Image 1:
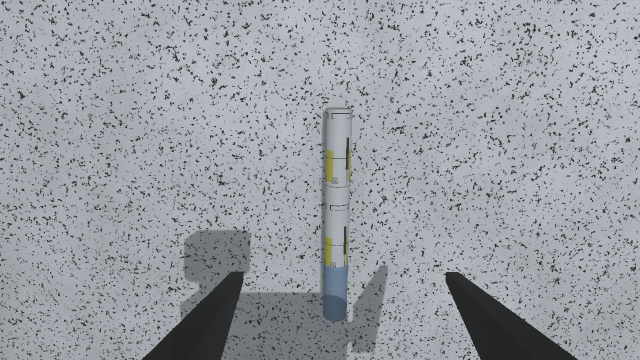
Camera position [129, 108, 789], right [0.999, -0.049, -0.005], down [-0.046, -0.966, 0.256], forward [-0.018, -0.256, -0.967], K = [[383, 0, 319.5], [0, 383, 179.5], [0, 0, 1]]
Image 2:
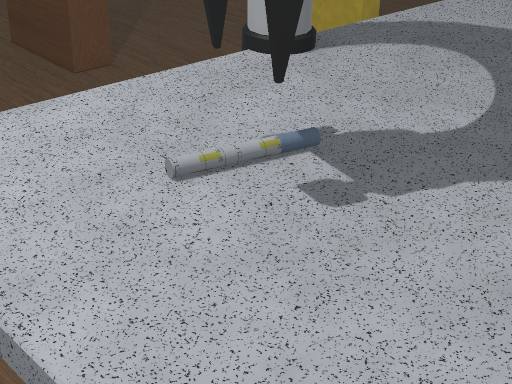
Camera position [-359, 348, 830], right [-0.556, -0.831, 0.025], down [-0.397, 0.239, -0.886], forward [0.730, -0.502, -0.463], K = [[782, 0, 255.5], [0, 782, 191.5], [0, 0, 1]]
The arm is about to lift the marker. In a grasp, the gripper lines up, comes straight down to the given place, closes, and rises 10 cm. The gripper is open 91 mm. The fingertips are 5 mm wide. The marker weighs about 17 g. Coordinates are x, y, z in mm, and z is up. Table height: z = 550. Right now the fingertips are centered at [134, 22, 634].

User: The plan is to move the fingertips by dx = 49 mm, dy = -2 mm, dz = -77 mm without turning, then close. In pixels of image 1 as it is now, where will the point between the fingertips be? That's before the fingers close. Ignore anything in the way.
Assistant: [413, 215]

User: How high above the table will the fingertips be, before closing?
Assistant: 7 mm

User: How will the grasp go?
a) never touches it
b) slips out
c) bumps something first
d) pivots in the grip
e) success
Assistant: c
